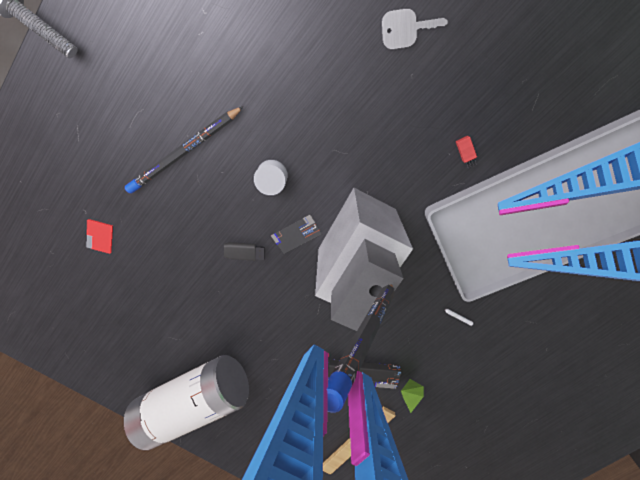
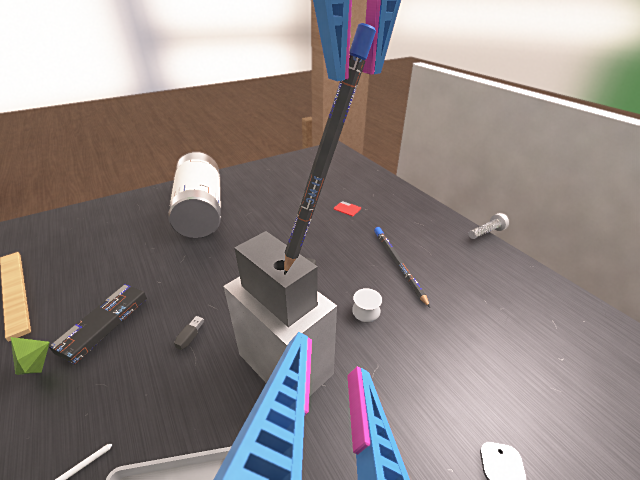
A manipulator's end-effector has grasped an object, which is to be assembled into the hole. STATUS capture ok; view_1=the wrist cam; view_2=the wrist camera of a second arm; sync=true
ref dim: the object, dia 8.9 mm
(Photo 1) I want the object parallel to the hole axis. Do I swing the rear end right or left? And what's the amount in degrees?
13 deg right

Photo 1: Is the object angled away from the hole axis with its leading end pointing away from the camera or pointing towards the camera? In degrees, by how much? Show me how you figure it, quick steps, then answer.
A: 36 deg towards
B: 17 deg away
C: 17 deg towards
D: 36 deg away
Leading end at x=391, y=284
50 mm back along its center line: x=378, y=310
If it were straight, that would be at x=404, y=331
The difference has a component of 21.6 px towards the camera
At about 1.44 px/mm, that's 21.6 / 1.44 = 15.0 mm
Its rear end leans asin(15.0 / 50) = 17° that way, so its leading end points away from the camera
So: B

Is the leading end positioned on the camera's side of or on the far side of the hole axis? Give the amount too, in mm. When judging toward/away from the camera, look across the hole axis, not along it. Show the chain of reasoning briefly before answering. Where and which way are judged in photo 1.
Photo 1: leading end at x=391, y=284, hole at x=376, y=291
Photo 2: leading end at x=284, y=274, hole at x=281, y=265
Let g be the gap along the axis, d the offset away from photo 1's camera, and s the offset to the right in photo 1
s ≈ 11.5 mm
In photo 1 it looks -2.3 mm out along the axis: 0.55 g + 0.84 d - 0.03 s = -2.3
In photo 2 it looks -5.9 mm out along the axis: 0.75 g + 0.13 d - 0.65 s = -5.9
Solving: g = 2.8 mm, d = -4.2 mm
So: 4.2 mm to the camera's side
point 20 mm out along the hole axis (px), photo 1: x=379, y=307
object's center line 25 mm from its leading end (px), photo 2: x=296, y=239
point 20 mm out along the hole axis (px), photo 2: x=278, y=240
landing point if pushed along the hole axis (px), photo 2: x=285, y=277
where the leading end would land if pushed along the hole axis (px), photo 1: x=391, y=282

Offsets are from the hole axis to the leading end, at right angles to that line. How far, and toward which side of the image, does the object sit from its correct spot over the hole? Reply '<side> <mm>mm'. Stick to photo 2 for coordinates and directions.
right 1.9mm
